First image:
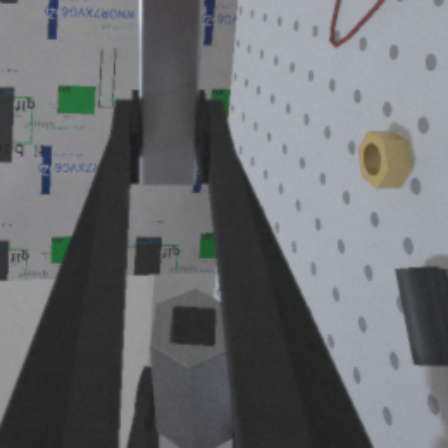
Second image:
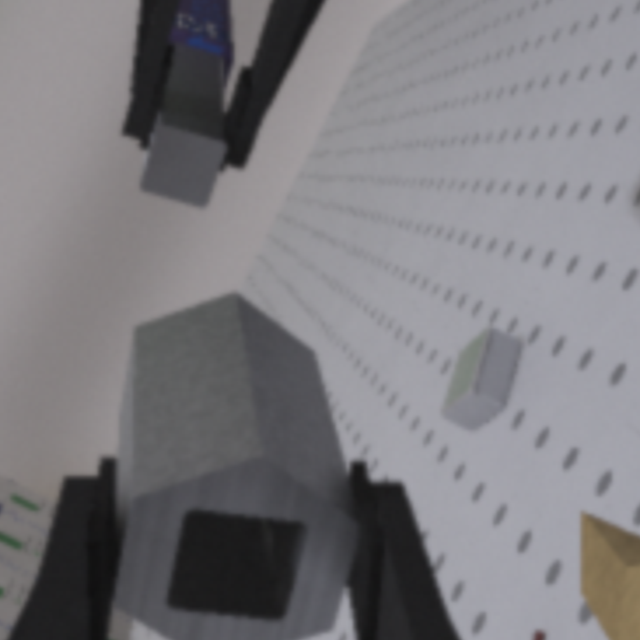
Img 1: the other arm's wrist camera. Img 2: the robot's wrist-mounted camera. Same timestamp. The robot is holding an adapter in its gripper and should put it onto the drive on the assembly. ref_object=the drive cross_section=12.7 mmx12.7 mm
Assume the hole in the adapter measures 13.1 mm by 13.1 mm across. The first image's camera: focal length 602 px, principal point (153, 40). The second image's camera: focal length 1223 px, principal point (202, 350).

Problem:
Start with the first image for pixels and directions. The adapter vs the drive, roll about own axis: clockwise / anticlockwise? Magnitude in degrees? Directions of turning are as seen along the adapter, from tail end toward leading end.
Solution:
6.6 degrees anticlockwise
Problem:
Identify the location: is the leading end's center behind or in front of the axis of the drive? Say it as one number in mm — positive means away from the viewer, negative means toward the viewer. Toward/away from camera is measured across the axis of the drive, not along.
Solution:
8
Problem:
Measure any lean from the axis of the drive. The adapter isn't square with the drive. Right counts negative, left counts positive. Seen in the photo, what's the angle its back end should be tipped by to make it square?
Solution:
3.0°
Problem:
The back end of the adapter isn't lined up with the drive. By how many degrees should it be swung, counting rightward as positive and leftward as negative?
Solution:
-3.0°
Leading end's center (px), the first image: (193, 325)
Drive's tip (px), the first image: (167, 168)
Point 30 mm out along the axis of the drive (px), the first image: (166, 262)
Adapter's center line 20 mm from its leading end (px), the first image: (194, 371)
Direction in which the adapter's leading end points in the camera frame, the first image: [-0.05, -0.91, -0.42]
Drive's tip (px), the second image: (182, 167)
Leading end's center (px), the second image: (215, 383)
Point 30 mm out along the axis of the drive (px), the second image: (178, 228)
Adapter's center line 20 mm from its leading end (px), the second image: (224, 465)
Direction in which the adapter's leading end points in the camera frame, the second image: [-0.04, -0.46, 0.89]
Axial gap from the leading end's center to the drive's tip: 62 mm
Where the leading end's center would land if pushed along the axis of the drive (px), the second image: (215, 219)
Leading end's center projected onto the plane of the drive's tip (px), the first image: (200, 148)
